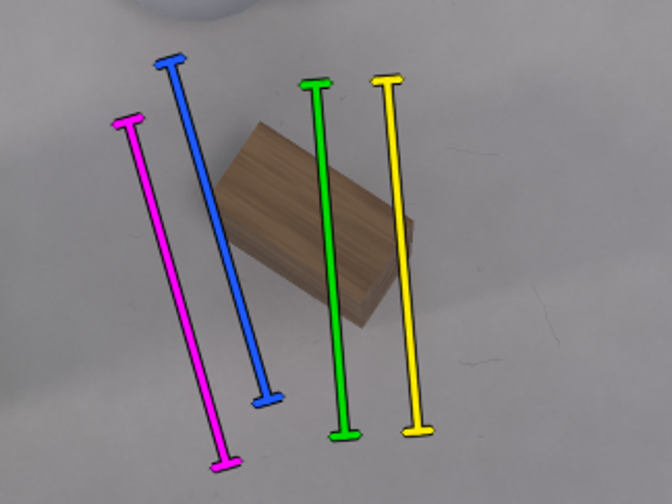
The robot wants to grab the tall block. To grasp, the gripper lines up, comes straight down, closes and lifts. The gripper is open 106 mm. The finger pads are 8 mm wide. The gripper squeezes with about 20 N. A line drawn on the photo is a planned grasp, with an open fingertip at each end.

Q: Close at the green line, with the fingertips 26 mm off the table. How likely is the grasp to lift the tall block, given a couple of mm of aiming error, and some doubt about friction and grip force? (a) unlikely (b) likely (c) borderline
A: b
